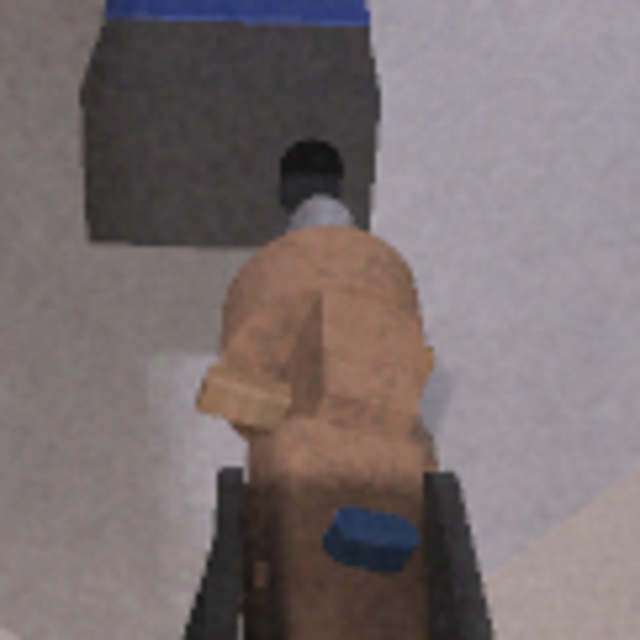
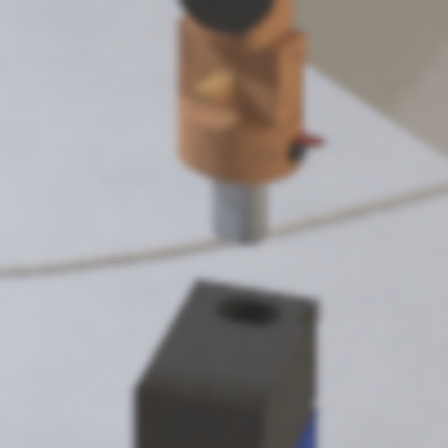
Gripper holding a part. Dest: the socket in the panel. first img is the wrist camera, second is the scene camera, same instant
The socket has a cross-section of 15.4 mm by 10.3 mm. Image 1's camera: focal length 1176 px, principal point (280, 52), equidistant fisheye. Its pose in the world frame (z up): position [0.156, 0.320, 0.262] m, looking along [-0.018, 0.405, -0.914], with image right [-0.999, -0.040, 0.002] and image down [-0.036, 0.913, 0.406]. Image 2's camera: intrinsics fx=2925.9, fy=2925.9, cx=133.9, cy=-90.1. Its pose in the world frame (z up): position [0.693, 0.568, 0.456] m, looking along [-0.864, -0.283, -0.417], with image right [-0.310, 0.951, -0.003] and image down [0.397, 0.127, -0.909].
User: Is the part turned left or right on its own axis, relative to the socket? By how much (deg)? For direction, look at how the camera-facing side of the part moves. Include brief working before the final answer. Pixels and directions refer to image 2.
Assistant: Across its leading end, its midline runs from (215, 225) to (262, 242)
Matched to the socket, that would run from (211, 229) to (266, 238)
So it's rolled about 17° left
So: Left, 17°

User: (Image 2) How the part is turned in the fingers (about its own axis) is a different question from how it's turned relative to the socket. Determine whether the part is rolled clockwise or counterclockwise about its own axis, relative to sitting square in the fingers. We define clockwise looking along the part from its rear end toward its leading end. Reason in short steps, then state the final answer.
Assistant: Across its leading end, its midline runs from (215, 225) to (262, 242)
Square in the fingers, that would run from (211, 229) to (266, 238)
So it's rolled about 17° clockwise
So: Clockwise

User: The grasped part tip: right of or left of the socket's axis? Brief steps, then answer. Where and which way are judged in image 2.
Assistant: Leading end at (238, 234), socket at (248, 311)
Gap along the axis ≈ 19.9 mm
Pushed straight in, it lands at (237, 309)
Its miss has a component of 10.7 px left
Scale that way ≈ 4.41 px/mm
Offset = 10.7 / 4.41 = 2.4 mm
So: Left
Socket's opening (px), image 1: (310, 180)
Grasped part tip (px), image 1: (315, 233)
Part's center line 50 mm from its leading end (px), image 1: (327, 471)
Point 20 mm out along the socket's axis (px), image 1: (314, 248)
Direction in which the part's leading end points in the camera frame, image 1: [0.00, -0.41, 0.91]
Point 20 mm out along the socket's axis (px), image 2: (249, 235)
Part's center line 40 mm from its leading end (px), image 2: (241, 76)
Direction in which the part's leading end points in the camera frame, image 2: [0.00, 0.91, 0.42]
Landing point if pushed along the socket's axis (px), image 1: (312, 167)
